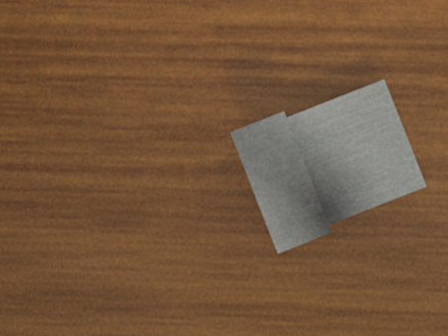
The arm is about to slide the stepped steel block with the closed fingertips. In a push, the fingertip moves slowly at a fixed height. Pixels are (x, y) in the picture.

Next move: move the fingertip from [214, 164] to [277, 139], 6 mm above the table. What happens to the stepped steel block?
It slides, and turns clockwise by about 30° (seen from above).
